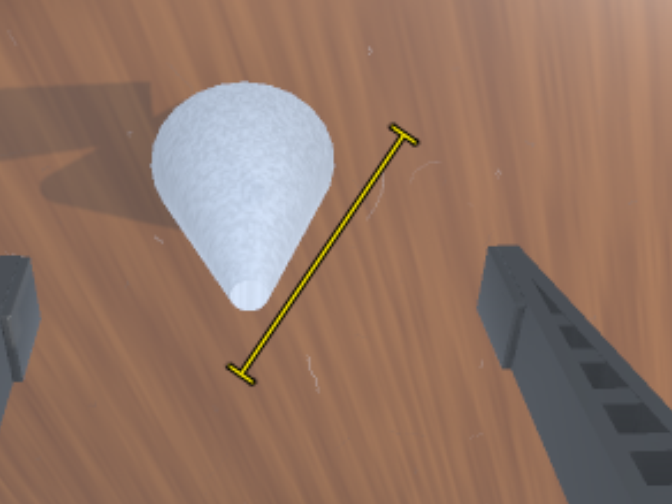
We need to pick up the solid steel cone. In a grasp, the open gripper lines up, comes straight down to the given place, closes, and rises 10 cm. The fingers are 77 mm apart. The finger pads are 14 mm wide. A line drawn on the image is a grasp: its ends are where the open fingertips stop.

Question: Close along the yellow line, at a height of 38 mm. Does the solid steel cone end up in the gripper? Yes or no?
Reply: No
